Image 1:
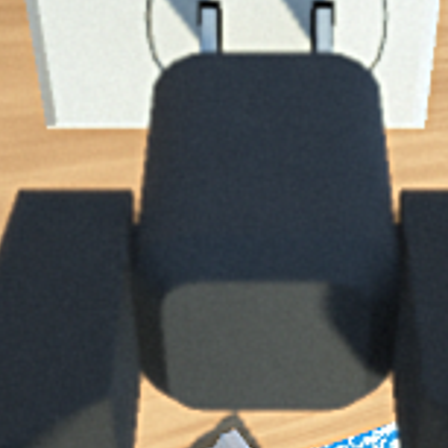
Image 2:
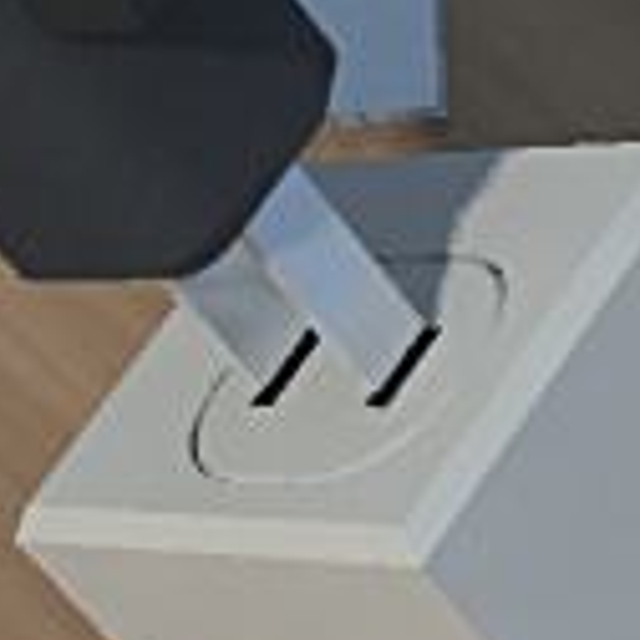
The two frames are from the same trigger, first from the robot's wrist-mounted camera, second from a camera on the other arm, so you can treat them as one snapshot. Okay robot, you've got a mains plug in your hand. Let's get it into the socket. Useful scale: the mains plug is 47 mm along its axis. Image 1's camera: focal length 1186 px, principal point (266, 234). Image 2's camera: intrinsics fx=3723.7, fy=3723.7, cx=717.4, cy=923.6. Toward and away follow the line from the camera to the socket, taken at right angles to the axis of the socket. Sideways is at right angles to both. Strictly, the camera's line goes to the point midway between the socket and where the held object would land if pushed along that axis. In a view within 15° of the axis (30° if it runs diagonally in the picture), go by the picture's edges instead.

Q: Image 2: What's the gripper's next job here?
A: It's lined up and straight, so guide it straight in.

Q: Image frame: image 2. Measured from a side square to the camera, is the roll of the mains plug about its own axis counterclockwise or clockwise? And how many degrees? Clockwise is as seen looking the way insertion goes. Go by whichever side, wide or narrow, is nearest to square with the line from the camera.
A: 29° counterclockwise

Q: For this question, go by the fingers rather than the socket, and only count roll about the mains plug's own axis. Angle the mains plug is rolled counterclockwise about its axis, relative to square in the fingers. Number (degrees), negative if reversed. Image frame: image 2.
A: 0

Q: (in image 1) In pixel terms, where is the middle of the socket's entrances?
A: (266, 27)

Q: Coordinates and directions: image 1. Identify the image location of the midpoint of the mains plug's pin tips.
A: (266, 30)

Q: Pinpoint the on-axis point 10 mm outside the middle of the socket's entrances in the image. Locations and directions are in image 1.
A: (266, 81)

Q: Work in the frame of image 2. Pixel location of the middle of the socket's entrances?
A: (344, 367)

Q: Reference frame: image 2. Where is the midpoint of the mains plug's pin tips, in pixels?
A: (339, 360)

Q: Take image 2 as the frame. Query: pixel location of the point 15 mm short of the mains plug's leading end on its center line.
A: (213, 207)

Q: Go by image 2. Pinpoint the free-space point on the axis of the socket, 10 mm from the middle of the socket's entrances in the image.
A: (261, 266)

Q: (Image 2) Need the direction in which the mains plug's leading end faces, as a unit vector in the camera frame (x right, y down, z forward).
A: [0.51, 0.60, 0.61]

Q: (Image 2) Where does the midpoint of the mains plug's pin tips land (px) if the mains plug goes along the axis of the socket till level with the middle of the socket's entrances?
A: (344, 367)

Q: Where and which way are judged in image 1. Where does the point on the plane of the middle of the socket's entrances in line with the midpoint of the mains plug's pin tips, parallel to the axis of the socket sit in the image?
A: (266, 27)
